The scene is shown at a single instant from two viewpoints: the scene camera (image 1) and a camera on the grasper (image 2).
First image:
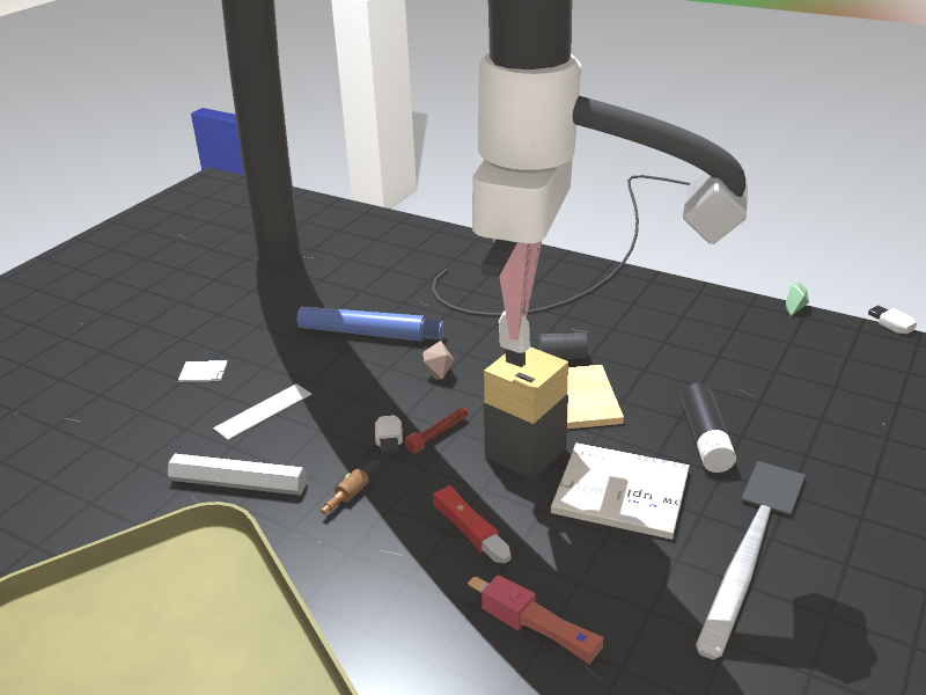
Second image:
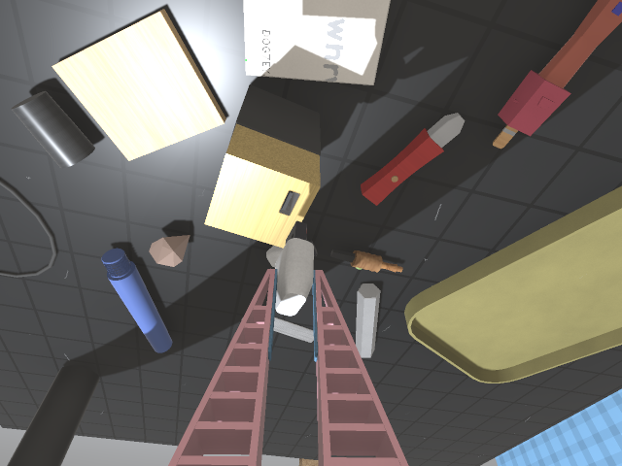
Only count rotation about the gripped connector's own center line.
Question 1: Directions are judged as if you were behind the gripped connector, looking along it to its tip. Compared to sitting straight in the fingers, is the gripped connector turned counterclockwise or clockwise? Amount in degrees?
Clockwise, 20.9°
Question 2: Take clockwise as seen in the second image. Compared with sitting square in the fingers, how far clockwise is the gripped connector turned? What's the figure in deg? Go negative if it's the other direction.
20.9
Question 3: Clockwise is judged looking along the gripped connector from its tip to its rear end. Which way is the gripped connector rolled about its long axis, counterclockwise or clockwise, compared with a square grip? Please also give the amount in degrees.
Counterclockwise, 20.9°
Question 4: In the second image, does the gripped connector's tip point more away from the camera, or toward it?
Away
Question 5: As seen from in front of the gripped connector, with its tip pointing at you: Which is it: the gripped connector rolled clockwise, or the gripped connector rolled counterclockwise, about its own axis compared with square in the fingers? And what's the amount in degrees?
Counterclockwise, 20.9°
